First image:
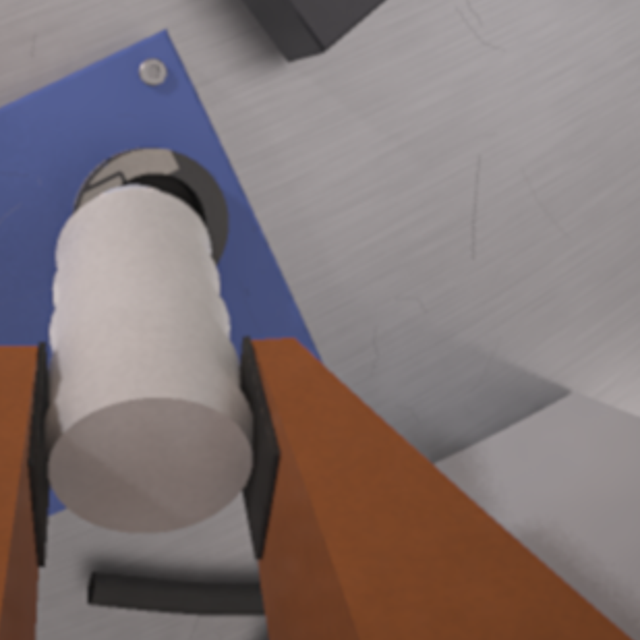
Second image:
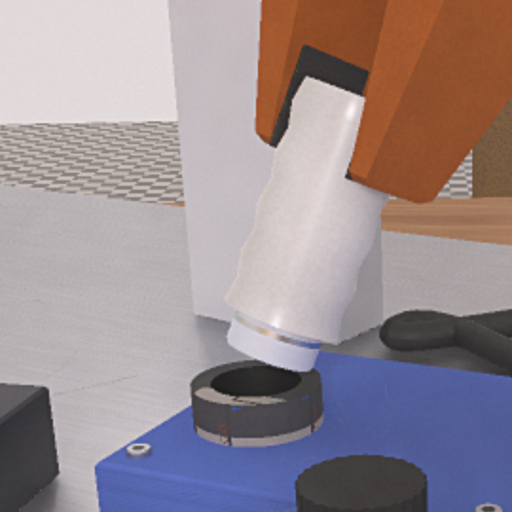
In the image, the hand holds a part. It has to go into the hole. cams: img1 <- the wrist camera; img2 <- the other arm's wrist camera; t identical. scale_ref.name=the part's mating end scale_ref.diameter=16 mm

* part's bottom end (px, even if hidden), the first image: x=131, y=232
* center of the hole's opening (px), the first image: x=154, y=226
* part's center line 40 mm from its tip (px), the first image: x=146, y=421
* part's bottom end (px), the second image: x=268, y=355
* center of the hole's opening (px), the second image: x=256, y=381
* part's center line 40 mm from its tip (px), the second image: x=345, y=138
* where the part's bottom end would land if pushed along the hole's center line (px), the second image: x=270, y=387
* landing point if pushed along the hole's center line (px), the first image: x=125, y=228
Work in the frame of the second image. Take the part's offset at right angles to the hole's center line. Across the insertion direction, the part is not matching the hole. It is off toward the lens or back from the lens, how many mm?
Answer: Toward the lens, 3.6 mm.
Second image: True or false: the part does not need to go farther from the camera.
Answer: False
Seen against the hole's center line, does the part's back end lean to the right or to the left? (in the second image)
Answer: right
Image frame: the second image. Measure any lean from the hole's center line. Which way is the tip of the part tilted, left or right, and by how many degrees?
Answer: Left, 22.5 degrees
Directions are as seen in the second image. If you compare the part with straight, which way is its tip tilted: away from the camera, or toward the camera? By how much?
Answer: Toward the camera, 7.6 degrees
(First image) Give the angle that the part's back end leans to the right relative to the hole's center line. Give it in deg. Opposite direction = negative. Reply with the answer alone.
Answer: -6.0
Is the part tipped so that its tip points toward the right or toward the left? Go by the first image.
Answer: Its tip points toward the right.
